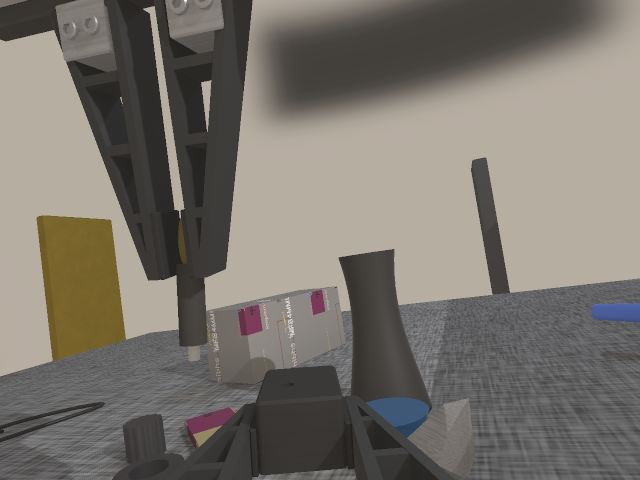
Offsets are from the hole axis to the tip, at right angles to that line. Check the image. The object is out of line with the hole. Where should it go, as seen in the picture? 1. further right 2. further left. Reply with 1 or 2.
1
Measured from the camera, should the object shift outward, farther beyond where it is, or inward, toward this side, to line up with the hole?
Inward
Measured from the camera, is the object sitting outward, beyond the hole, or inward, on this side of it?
Outward
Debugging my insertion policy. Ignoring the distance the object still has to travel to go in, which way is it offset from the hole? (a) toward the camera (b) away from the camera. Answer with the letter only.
b
